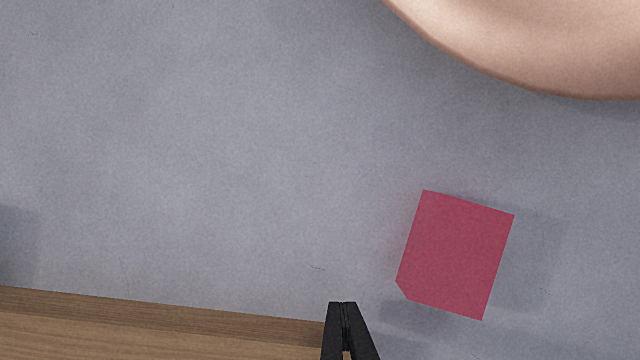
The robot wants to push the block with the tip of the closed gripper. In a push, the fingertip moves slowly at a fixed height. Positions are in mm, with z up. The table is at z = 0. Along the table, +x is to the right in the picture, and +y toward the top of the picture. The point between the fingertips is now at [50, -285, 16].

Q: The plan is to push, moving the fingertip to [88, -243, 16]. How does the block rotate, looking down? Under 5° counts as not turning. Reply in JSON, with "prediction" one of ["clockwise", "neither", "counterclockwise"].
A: {"prediction": "clockwise"}

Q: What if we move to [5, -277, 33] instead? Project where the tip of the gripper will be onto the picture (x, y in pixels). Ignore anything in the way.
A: [223, 311]

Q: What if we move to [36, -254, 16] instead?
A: [306, 238]

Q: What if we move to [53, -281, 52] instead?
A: [357, 348]

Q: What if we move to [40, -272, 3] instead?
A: [316, 273]
